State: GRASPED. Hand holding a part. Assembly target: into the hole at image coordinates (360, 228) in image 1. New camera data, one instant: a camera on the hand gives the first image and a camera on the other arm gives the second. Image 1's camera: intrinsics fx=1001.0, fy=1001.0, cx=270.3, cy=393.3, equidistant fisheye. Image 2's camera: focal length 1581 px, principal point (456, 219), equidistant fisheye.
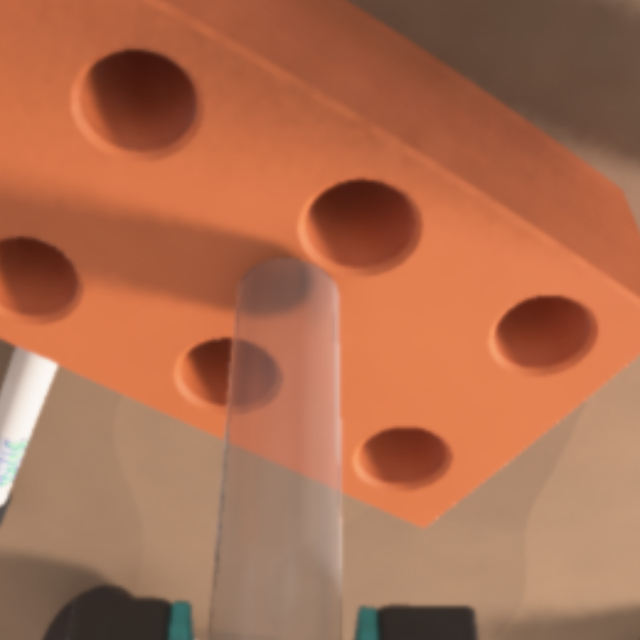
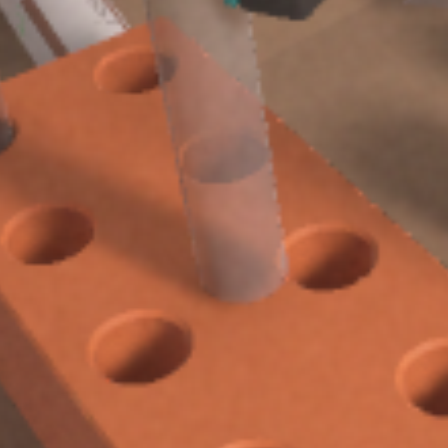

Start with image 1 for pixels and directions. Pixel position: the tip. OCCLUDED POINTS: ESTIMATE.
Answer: (287, 292)

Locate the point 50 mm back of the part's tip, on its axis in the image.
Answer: (276, 590)

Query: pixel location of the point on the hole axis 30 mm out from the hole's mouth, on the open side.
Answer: (369, 381)

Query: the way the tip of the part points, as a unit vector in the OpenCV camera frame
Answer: [0.04, -0.73, 0.68]

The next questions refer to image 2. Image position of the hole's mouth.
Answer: (327, 255)

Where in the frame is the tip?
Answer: (244, 275)

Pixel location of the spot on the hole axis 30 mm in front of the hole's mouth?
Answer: (311, 109)

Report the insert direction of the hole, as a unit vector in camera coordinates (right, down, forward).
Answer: [0.03, 0.77, 0.64]

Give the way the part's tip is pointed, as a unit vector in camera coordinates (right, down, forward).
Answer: [0.04, 0.75, 0.66]

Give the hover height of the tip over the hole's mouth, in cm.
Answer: 0.16 cm

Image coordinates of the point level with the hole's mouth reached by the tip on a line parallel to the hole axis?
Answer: (245, 282)

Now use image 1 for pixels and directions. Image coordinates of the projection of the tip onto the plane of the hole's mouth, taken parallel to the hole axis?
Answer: (287, 285)

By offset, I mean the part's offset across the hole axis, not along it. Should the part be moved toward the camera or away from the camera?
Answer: toward the camera

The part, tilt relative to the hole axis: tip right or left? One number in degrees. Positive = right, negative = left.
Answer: 0

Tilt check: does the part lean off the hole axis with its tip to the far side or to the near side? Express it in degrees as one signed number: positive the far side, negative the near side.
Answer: -1

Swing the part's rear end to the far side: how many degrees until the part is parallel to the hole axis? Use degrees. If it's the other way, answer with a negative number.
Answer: -1
